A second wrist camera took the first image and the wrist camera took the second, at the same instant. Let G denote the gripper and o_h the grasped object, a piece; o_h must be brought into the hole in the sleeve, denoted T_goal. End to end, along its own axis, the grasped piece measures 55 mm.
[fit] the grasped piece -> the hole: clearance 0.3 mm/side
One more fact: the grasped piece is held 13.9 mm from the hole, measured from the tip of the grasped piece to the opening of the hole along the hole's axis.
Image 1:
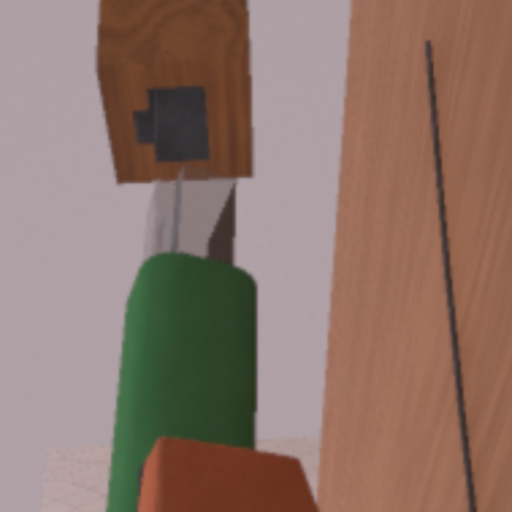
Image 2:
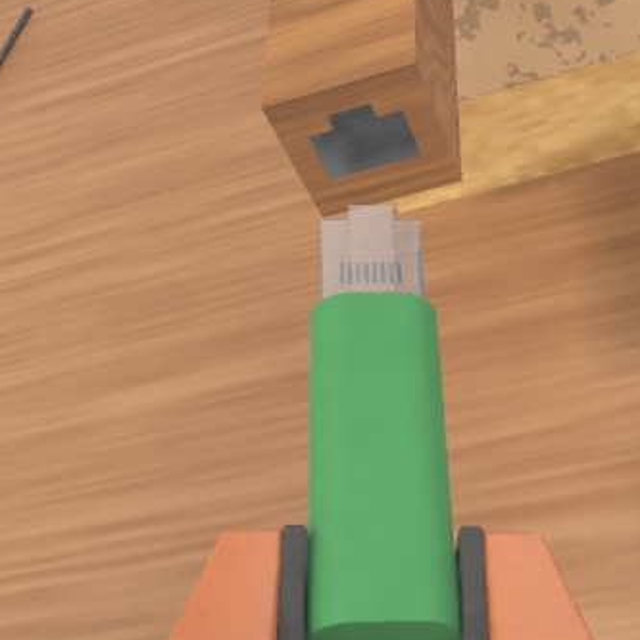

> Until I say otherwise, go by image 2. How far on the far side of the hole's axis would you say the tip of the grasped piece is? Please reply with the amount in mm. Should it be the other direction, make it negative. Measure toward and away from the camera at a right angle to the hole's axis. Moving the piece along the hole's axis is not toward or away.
1.9

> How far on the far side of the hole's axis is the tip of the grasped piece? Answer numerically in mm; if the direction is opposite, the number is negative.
1.9

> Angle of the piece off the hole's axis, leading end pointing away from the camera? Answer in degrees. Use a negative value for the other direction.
3

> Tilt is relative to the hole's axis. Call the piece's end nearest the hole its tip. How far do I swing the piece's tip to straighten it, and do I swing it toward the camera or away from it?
3°, toward the camera

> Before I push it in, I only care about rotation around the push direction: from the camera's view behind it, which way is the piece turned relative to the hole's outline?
Clockwise

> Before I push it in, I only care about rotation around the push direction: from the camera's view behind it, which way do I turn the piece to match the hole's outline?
Counterclockwise

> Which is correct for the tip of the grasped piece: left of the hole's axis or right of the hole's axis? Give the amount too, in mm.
Right, 0.7 mm
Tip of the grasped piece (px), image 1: (195, 203)
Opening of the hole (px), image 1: (179, 125)
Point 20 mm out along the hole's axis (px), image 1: (179, 242)
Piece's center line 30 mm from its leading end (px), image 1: (185, 400)
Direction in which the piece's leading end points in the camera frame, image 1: [0.03, -0.85, 0.53]
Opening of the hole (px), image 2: (365, 146)
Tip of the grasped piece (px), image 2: (370, 239)
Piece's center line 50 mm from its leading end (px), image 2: (382, 608)
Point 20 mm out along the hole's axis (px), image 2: (364, 267)
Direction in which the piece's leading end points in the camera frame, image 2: [-0.05, -0.84, 0.54]
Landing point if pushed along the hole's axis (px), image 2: (371, 158)
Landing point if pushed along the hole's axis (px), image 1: (195, 125)
